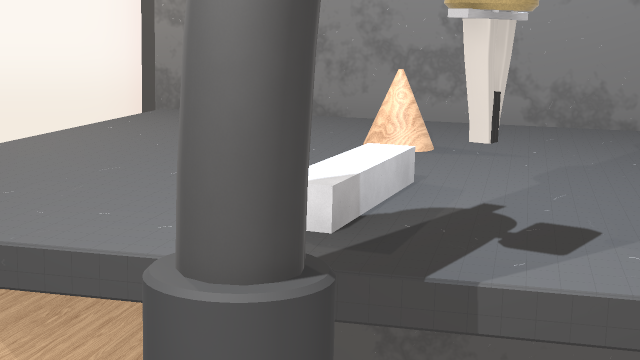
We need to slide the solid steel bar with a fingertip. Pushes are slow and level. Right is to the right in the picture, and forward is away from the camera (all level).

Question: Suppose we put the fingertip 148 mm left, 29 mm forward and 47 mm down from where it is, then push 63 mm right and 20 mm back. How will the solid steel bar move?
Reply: It slides, and turns counterclockwise by about 25° (seen from above).
